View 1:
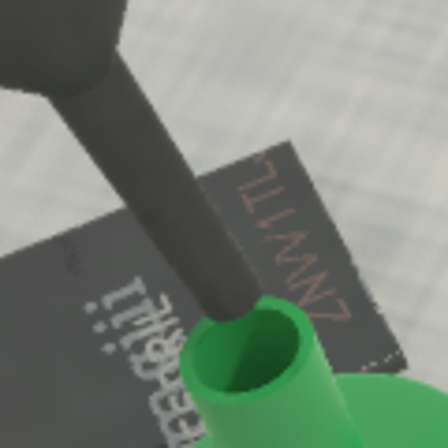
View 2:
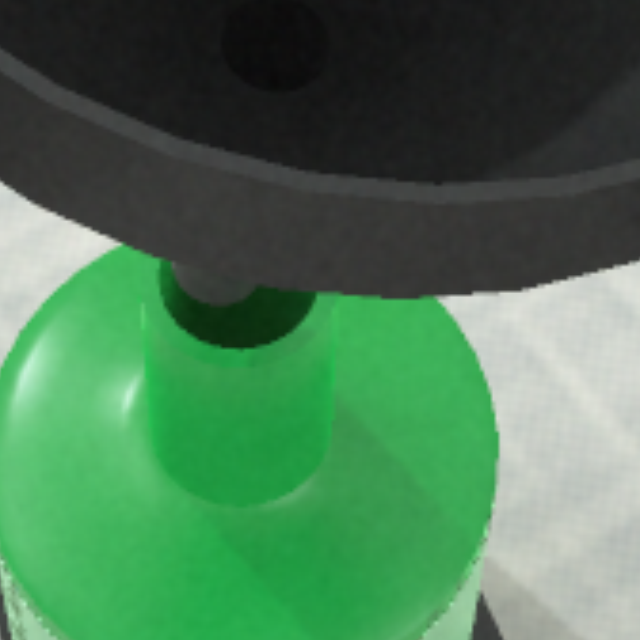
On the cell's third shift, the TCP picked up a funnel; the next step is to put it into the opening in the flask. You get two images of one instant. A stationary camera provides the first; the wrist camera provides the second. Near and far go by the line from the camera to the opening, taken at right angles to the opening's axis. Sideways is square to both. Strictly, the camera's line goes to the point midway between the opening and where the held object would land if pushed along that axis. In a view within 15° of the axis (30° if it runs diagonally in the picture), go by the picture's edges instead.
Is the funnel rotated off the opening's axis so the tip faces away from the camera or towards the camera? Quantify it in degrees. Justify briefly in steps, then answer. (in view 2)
If it were straight, the funnel would be seen about 28° from end-on
It's seen about 23° from end-on
Its tail end leans 28 - 23 = 5° towards the camera, so its tip points away from the camera
Final answer: 5° away
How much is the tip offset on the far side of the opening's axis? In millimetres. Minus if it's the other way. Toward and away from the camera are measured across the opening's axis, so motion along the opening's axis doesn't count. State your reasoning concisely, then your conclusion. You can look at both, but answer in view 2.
View 2: tip at (218, 261), opening at (239, 276)
View 1: tip at (233, 298), opening at (245, 349)
Let g be the gap along the axis, d the offset away from view 2's camera, and s the offset to the right in view 2
s ≈ -1.4 mm
In view 2 it looks 1.0 mm out along the axis: 0.46 g + 0.89 d + 0.01 s = 1.0
In view 1 it looks 5.2 mm out along the axis: 0.7 g - 0.7 d - 0.15 s = 5.2
Solving: g = 5.5 mm, d = -1.7 mm
Final answer: -1.7
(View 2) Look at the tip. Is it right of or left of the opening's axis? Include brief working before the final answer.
Tip at (218, 261), opening at (239, 276)
Gap along the axis ≈ 5.5 mm
Pushed straight in, it lands at (219, 298)
Its miss has a component of 20.4 px left
Scale that way ≈ 14.41 px/mm
Offset = 20.4 / 14.41 = 1.4 mm
Final answer: left
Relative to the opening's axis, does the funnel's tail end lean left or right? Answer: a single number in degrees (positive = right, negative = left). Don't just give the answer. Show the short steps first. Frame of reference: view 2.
Tip at (218, 261)
30 mm back along its center line: (269, 67)
If it were straight, that would be at (212, 25)
The difference has a component of 56.0 px right
At about 17.04 px/mm, that's 56.0 / 17.04 = 3.3 mm
Its tail end leans asin(3.3 / 30) = 6° that way, so its tip points left
Final answer: 6
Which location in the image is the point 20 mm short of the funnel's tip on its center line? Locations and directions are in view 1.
(142, 163)
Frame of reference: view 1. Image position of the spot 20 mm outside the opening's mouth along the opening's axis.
(183, 215)
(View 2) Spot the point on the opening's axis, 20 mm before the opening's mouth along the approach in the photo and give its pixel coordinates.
(237, 132)
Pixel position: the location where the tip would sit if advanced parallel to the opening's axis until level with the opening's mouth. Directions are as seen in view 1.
(249, 333)
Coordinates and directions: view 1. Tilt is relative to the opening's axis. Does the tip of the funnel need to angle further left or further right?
Further left
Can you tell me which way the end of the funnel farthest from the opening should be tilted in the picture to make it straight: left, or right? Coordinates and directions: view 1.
Right
